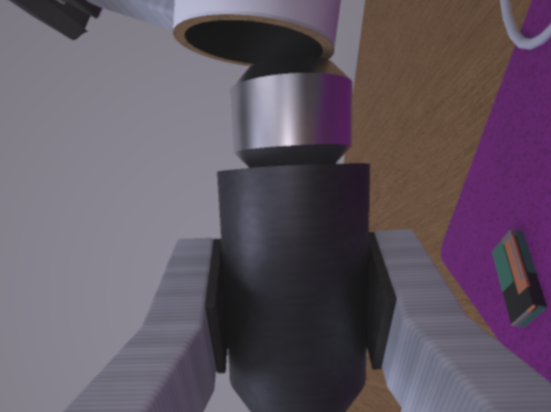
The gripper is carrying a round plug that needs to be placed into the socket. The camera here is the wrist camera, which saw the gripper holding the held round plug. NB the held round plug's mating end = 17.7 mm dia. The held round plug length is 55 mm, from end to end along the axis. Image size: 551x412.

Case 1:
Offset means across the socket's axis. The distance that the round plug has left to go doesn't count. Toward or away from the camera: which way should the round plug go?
Toward the camera

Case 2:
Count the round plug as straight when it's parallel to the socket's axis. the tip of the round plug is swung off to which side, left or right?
left

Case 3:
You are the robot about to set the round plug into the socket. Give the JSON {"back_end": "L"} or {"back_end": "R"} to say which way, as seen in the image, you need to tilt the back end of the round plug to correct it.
{"back_end": "L"}

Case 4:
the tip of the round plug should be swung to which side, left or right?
right

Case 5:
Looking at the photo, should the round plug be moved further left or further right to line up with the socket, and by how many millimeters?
Further left, 5.3 mm

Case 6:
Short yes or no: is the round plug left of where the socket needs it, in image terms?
No

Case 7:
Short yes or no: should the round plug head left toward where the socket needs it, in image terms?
Yes
